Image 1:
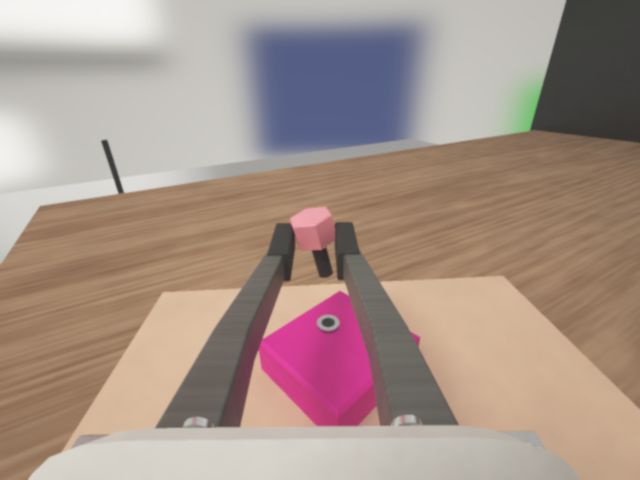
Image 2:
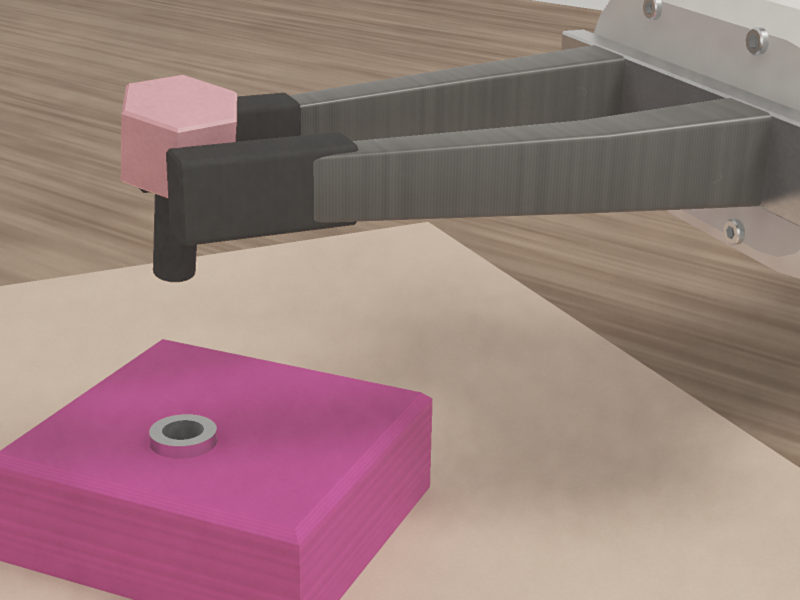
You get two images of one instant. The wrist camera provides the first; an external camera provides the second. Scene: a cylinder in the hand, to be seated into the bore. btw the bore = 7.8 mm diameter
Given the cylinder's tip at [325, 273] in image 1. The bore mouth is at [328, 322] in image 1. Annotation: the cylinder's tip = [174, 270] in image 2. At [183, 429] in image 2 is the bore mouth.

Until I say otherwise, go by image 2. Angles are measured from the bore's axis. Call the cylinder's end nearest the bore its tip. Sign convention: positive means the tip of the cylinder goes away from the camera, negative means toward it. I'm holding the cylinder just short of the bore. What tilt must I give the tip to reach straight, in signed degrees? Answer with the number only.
-11.7
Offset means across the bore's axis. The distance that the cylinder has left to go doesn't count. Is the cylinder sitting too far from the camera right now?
No
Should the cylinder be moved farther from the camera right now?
Yes
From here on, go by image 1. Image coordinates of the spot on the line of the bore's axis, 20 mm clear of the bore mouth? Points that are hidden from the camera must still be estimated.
[327, 293]
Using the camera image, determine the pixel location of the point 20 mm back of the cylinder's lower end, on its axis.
[316, 240]
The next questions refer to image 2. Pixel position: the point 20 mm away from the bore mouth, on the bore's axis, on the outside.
[177, 331]
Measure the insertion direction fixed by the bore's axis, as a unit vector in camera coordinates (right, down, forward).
[-0.02, 0.92, 0.39]
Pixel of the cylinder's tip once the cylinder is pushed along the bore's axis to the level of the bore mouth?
[182, 432]
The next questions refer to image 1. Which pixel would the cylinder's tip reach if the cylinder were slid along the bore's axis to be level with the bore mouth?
[326, 322]
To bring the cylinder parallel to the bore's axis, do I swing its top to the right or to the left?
Right
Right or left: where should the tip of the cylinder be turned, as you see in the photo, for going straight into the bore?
left
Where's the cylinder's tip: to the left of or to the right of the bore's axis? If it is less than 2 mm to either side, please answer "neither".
neither
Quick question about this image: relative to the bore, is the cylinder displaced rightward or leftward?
It's displaced leftward.
